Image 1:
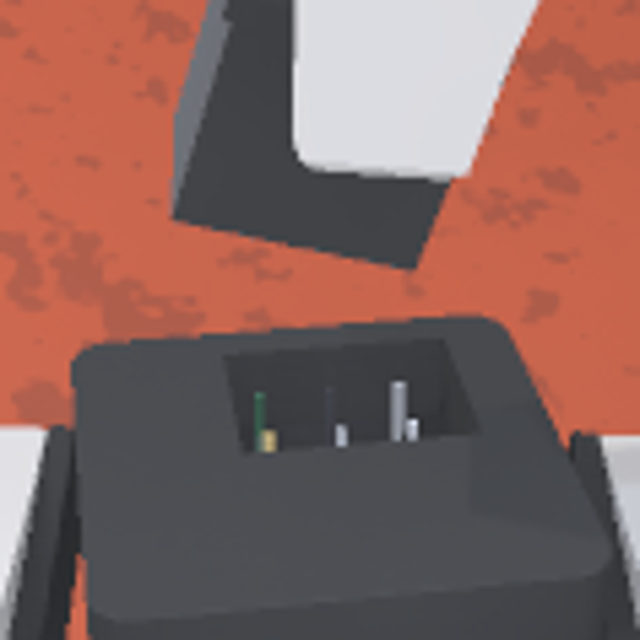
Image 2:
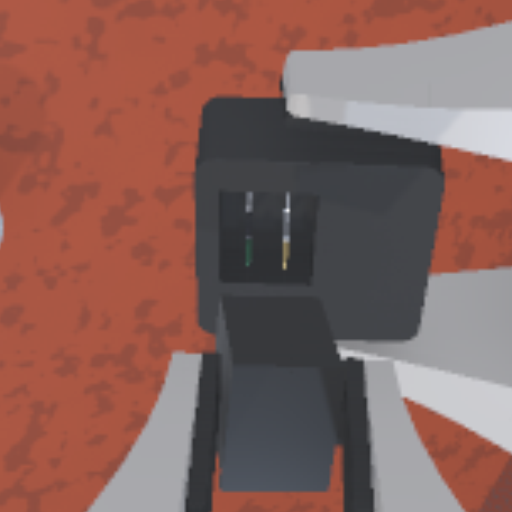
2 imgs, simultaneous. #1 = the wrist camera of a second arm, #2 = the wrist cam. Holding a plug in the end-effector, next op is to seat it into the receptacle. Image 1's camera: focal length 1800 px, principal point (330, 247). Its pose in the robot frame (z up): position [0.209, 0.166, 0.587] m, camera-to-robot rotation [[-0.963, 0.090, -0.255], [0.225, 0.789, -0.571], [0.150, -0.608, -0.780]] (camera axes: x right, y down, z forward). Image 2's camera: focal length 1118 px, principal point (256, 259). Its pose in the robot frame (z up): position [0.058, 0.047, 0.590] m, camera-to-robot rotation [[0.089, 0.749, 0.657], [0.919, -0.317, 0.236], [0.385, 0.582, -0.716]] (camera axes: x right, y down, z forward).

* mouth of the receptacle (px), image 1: (348, 392)
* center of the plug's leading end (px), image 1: (290, 195)
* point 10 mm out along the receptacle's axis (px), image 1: (349, 288)
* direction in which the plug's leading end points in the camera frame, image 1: [-0.29, 0.79, 0.55]
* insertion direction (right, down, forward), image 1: [-0.01, 0.88, 0.48]
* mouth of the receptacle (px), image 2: (267, 240)
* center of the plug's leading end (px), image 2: (263, 350)
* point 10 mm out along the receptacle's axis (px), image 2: (265, 285)
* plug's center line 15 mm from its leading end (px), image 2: (277, 410)
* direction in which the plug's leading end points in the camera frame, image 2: [-0.12, -0.47, 0.87]
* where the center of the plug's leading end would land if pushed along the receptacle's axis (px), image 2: (267, 262)
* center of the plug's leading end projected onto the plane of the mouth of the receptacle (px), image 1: (291, 398)
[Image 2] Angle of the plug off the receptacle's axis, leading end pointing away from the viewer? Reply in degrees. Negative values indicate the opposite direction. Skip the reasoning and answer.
15
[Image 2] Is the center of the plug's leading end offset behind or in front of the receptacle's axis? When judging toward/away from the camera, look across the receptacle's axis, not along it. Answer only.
behind
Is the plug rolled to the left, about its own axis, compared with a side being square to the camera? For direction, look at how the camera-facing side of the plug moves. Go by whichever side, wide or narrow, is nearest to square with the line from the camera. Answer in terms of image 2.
no
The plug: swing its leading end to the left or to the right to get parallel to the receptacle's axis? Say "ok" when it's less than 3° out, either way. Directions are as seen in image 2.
right
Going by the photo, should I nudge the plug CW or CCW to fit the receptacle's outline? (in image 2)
Nudge it 5° CCW.
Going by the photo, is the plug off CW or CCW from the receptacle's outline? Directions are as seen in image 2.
It's off 5° CW.
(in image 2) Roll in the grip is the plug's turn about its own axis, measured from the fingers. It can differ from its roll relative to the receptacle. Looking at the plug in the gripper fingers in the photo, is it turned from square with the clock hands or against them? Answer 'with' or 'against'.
with
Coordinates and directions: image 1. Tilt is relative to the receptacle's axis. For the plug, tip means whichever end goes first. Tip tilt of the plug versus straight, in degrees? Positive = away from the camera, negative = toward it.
+6°
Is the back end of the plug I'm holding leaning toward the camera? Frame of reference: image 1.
Yes.
